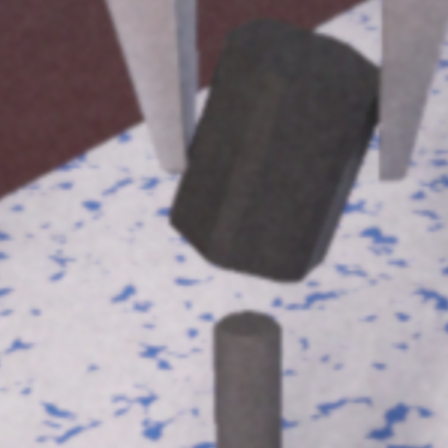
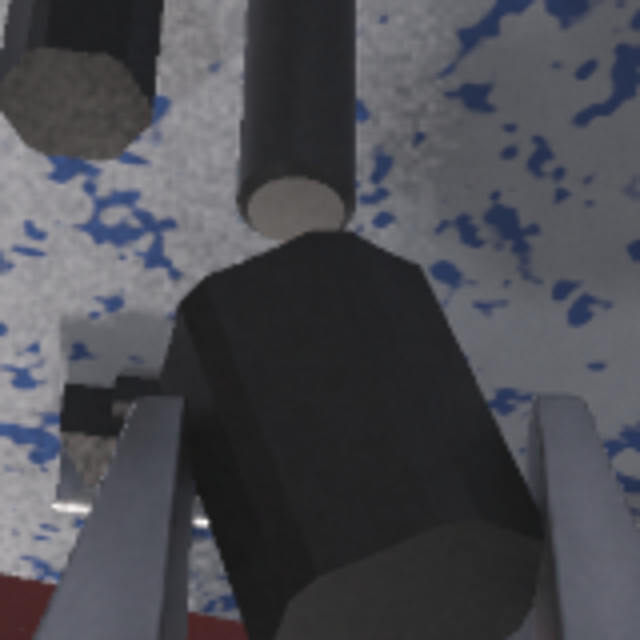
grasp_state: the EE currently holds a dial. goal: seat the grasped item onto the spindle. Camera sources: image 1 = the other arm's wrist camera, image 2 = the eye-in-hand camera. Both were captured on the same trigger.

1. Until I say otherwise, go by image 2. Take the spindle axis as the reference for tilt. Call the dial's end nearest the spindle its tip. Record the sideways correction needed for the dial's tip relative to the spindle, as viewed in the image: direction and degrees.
Right, 19°
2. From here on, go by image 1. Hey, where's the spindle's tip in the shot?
(246, 323)
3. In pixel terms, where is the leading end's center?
(245, 240)
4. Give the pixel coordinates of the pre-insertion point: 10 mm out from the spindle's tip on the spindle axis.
(245, 248)
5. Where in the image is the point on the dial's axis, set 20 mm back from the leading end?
(300, 87)
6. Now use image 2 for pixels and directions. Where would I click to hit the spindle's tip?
(296, 212)
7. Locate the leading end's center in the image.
(293, 329)
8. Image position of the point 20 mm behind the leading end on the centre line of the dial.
(391, 567)
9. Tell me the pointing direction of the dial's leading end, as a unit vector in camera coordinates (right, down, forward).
[-0.34, -0.78, 0.52]
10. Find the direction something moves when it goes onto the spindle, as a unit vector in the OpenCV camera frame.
[-0.02, -0.83, 0.56]
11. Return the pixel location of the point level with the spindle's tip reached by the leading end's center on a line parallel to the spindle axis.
(296, 211)
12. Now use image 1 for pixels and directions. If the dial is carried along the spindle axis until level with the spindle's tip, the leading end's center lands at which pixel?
(246, 322)
